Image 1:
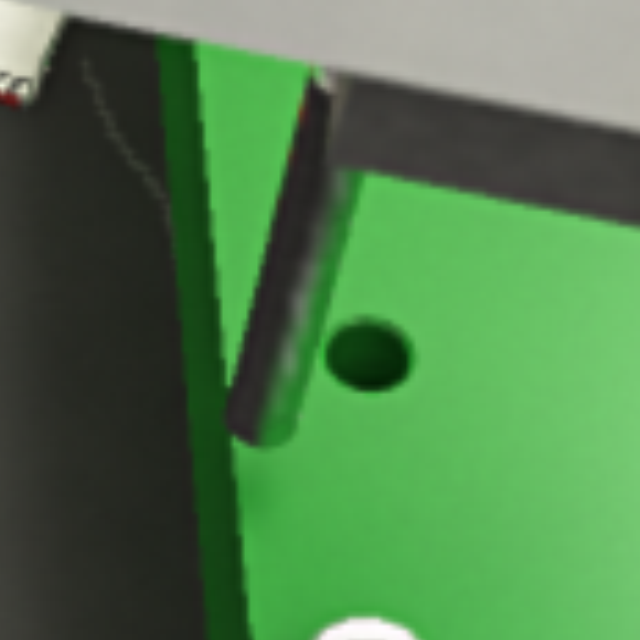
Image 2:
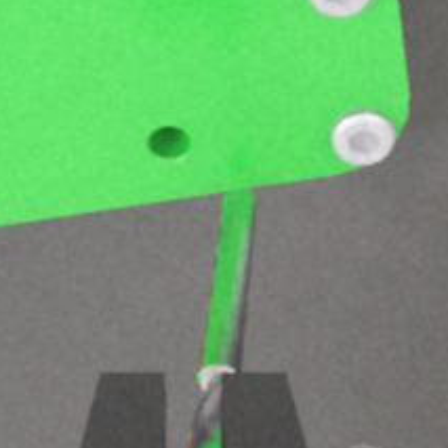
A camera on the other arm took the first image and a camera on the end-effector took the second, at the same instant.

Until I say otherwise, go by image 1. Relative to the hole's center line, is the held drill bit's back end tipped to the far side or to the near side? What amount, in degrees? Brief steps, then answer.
Leading end at (258, 424)
10 mm back along its center line: (291, 299)
If it were straight, that would be at (277, 313)
The difference has a component of 17.3 px to the far side
At about 15.94 px/mm, that's 17.3 / 15.94 = 1.1 mm
Its back end leans asin(1.1 / 10) = 6° that way, so its leading end points to the near side
Answer: 6° to the far side
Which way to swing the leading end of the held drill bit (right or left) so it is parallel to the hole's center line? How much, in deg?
3° right
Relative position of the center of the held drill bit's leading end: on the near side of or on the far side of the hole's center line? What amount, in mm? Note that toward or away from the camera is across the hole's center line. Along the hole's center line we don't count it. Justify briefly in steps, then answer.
Image 1: leading end at (258, 424), hole at (367, 354)
Image 2: leading end at (240, 200), hole at (169, 144)
Let g be the gap along the axis, d the offset away from image 1's camera, and s the offset to the right in image 1
s ≈ -5.0 mm
In image 1 it looks -4.8 mm out along the axis: 0.59 g + 0.81 d + 0.02 s = -4.8
In image 2 it looks 8.1 mm across the axis (right is positive): -1.0 d - 0.01 s = 8.1
Solving: g = 3.1 mm, d = -8.0 mm
Answer: 8.0 mm to the near side
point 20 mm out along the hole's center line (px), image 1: (414, 122)
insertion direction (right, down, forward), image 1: [0.04, 0.59, 0.81]
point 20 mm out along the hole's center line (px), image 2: (164, 275)
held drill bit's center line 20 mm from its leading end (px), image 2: (225, 329)
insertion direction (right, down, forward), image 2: [0.01, -0.52, 0.85]
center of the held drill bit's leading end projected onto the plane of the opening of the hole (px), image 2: (239, 182)
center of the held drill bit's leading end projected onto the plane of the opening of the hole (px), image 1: (253, 457)
